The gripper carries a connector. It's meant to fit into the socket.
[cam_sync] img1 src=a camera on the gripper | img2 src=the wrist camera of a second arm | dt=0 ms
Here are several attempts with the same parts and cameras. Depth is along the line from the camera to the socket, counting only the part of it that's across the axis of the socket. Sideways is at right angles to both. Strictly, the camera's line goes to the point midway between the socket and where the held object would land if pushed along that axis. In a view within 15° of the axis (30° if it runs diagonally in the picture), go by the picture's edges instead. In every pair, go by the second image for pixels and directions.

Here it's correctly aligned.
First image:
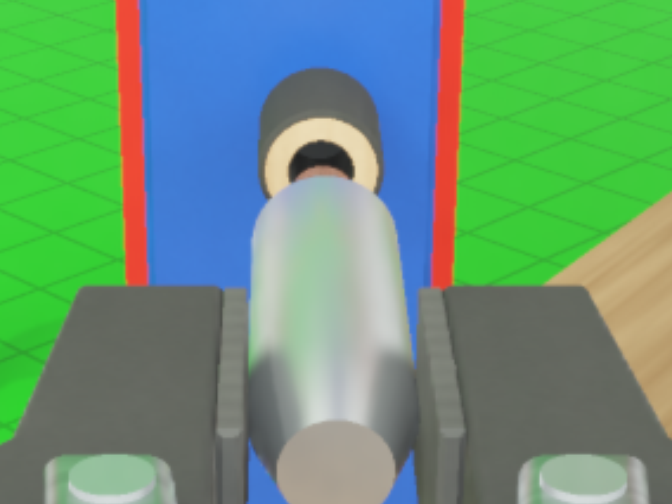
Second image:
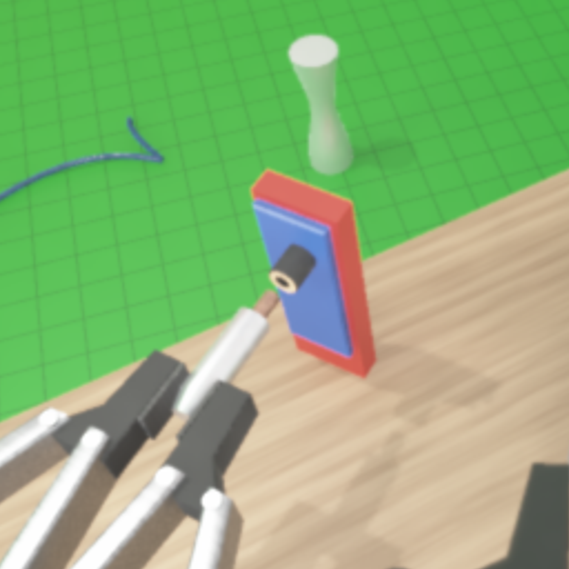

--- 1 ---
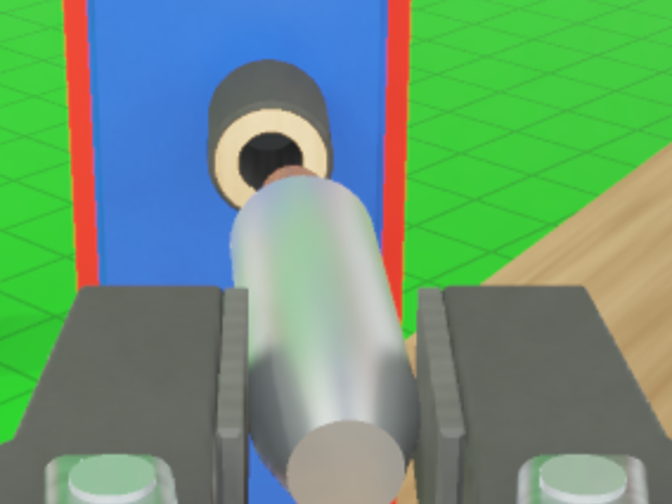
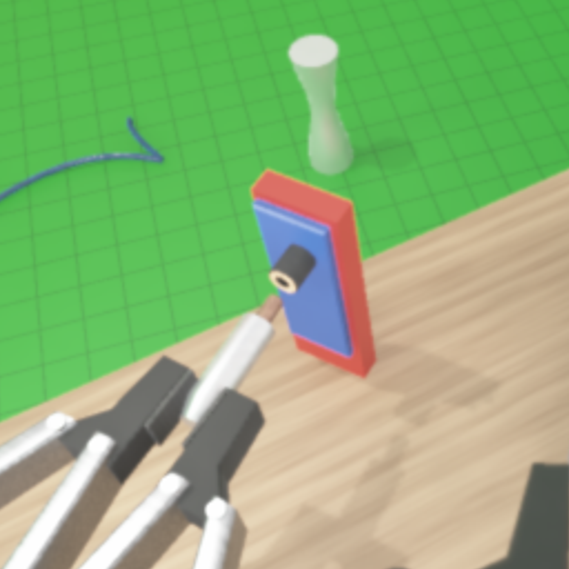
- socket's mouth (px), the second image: [282, 282]

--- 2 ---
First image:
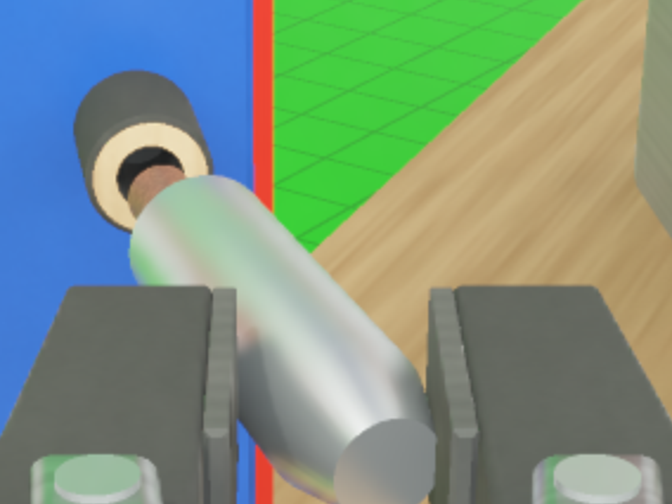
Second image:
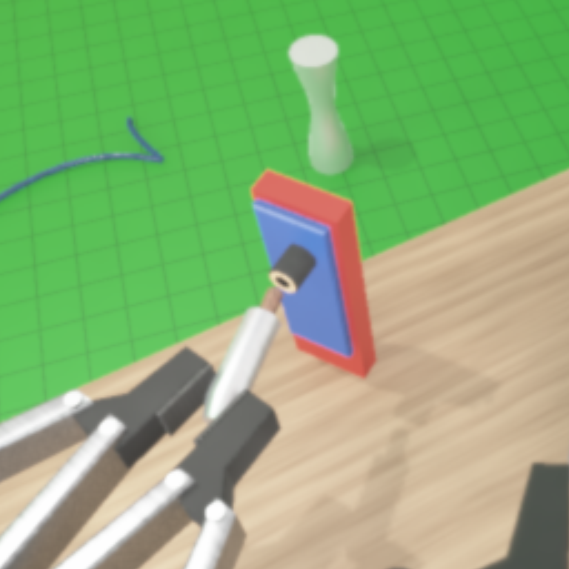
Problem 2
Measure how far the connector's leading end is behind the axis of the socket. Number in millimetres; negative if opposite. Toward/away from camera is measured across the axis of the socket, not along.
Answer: -0.1
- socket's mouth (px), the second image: [282, 282]

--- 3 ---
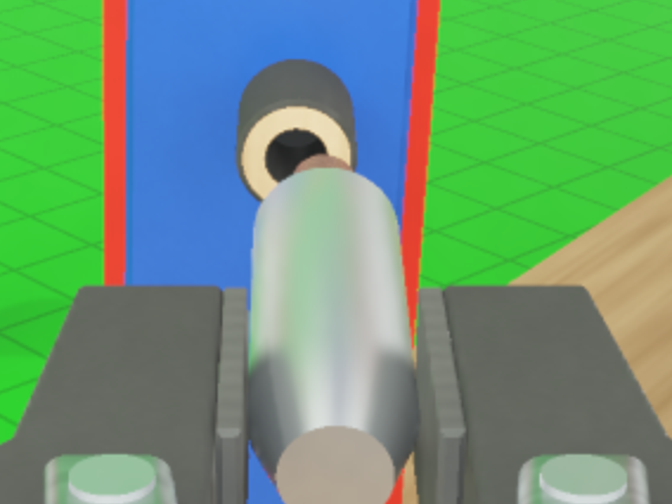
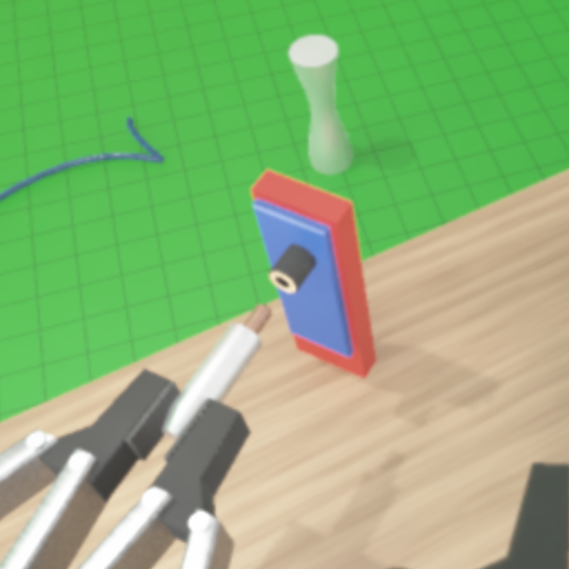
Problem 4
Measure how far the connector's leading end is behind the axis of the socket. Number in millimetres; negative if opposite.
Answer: -3.2
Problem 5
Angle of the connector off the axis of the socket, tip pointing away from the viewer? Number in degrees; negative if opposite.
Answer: -2
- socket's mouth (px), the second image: [282, 282]

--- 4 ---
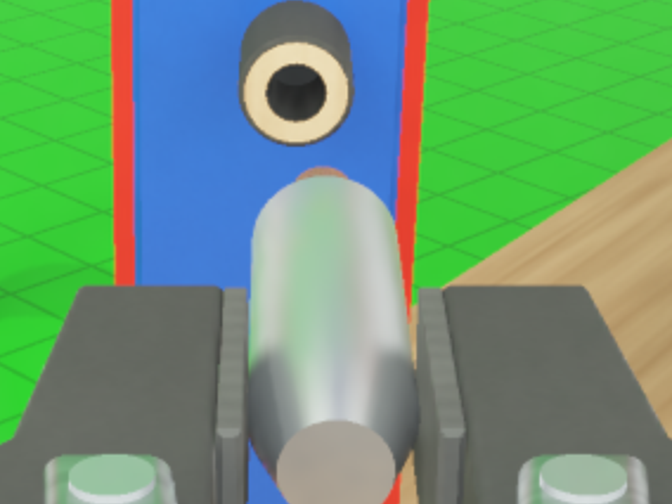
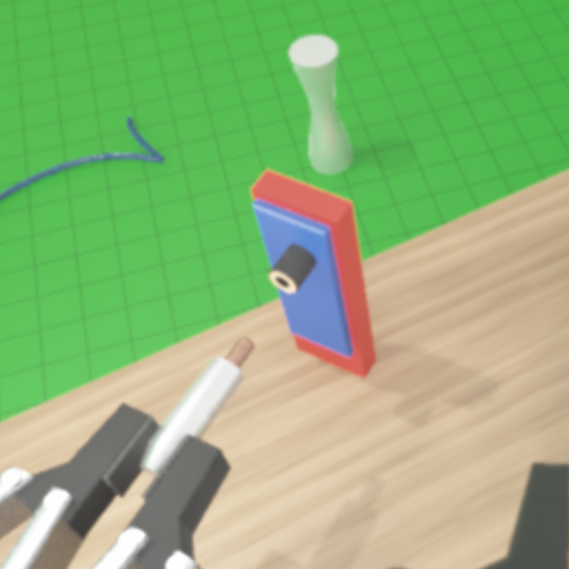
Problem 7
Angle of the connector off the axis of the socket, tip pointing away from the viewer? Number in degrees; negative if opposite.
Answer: 0
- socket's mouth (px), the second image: [282, 282]
